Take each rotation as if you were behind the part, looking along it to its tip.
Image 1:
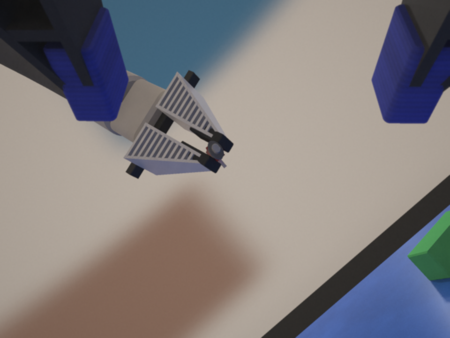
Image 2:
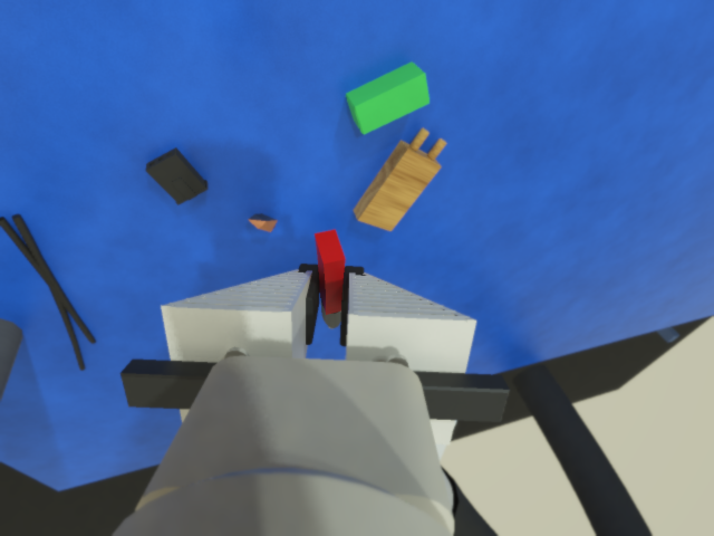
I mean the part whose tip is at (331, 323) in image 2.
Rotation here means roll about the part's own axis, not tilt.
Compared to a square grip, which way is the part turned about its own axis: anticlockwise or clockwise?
Anticlockwise
